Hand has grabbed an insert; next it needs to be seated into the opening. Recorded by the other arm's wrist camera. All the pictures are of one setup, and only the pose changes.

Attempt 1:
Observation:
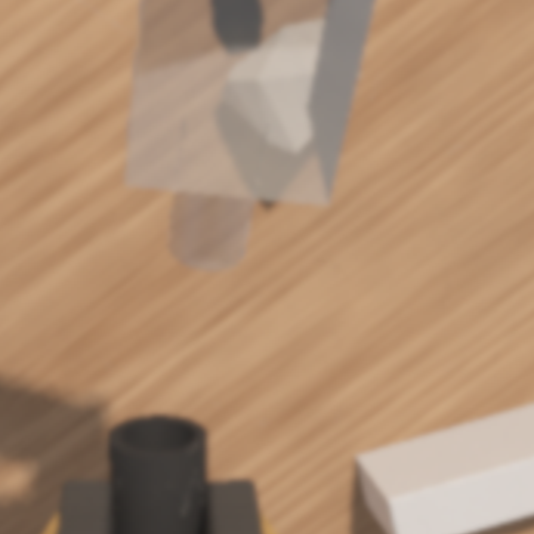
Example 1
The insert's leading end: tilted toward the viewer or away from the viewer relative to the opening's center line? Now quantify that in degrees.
away, 16°
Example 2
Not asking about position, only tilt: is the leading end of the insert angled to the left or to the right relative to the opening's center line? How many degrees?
left, 7°

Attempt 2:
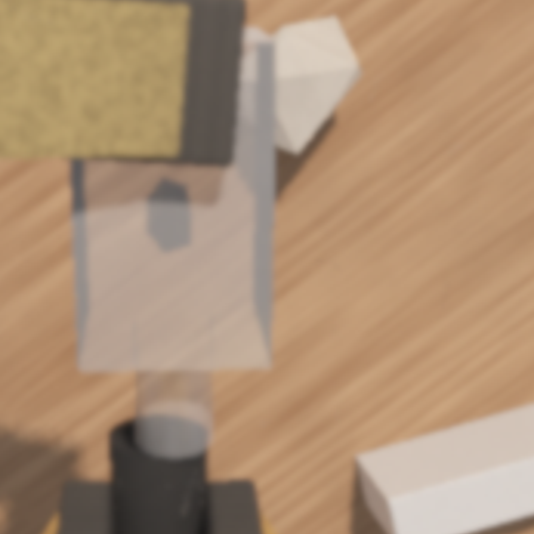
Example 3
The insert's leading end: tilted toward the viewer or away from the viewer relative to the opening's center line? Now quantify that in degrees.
toward, 2°
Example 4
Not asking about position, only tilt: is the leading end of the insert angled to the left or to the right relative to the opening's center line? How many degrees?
0°

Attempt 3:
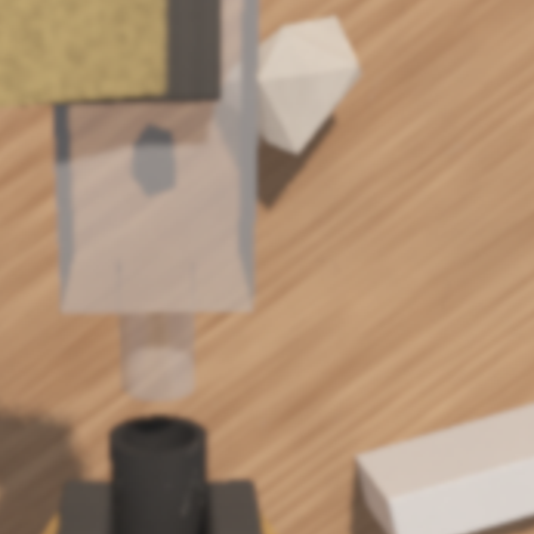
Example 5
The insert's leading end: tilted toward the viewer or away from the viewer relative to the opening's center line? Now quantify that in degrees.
0°
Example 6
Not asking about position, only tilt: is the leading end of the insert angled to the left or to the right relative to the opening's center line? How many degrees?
0°

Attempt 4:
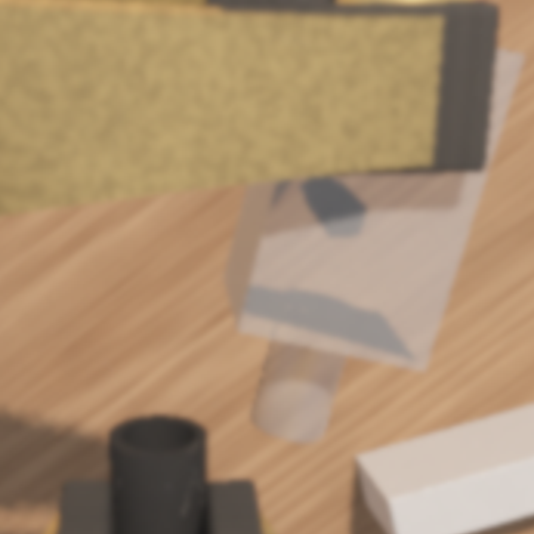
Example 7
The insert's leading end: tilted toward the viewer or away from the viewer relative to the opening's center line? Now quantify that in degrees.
toward, 4°
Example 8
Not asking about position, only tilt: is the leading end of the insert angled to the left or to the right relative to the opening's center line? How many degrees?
left, 13°

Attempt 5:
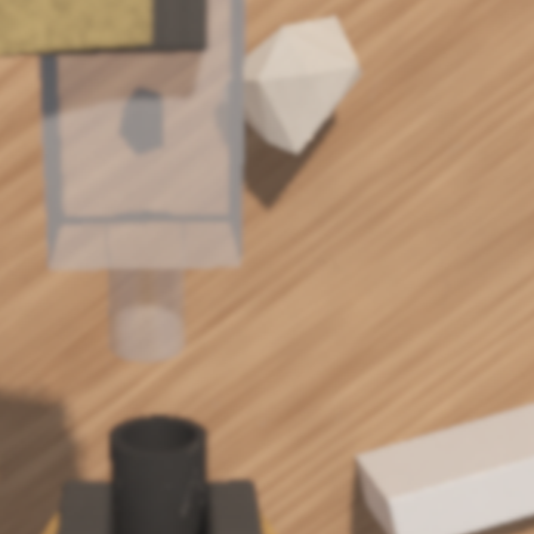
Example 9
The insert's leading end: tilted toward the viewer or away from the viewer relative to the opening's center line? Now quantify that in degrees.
0°
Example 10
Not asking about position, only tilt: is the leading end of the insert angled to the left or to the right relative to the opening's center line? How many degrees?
0°

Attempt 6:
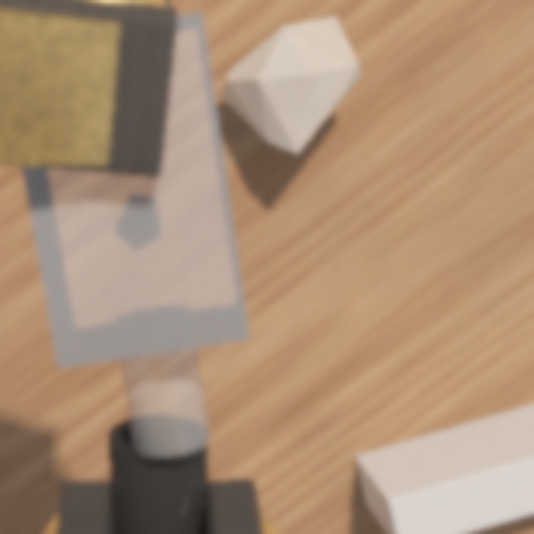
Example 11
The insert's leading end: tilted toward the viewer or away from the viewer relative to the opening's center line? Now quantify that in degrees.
toward, 9°
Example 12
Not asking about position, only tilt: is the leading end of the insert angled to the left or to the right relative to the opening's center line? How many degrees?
right, 8°

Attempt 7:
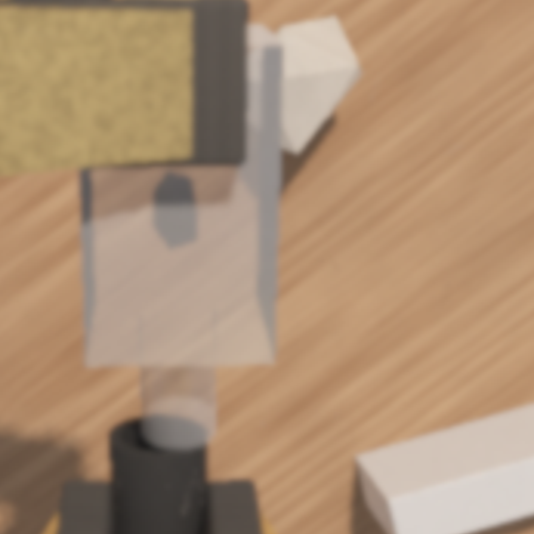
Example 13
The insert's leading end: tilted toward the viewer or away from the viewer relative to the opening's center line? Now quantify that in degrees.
0°
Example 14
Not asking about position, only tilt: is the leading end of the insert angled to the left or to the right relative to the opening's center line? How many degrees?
0°

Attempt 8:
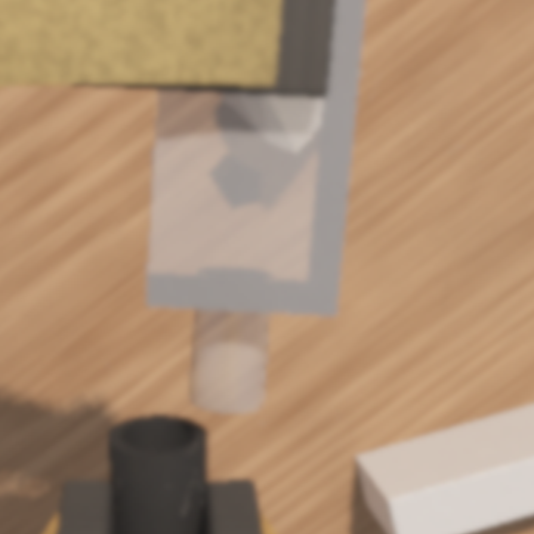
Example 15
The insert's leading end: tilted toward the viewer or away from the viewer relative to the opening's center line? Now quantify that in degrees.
toward, 8°
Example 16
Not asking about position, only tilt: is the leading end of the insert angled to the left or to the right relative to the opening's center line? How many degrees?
left, 4°
